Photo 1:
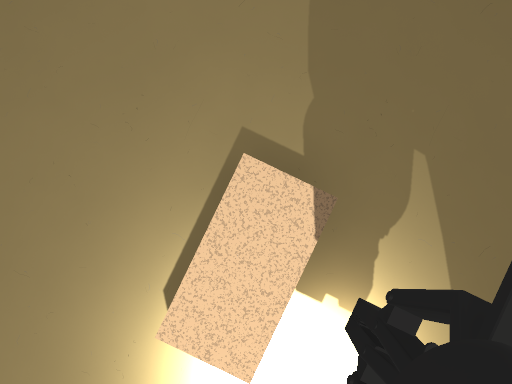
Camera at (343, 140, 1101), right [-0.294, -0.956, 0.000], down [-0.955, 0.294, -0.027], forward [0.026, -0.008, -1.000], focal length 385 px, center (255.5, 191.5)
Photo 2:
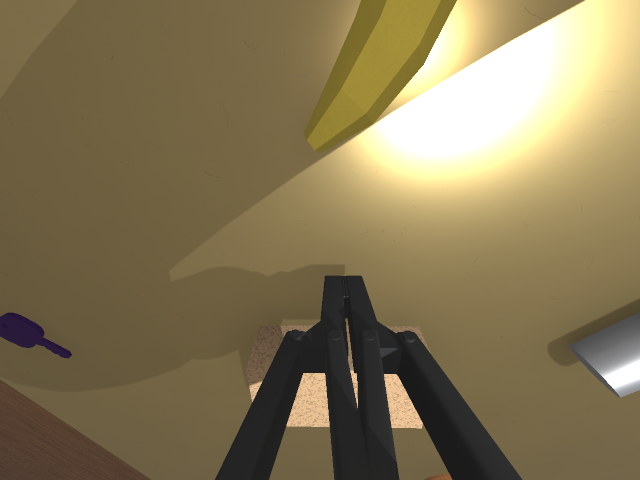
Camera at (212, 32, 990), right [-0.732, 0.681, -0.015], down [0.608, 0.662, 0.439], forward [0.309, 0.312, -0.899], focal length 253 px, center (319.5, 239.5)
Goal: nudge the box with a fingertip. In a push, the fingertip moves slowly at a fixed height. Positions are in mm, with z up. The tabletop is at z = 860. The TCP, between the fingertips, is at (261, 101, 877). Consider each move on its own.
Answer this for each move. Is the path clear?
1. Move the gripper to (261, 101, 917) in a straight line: Yes.
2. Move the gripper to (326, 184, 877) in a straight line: No.
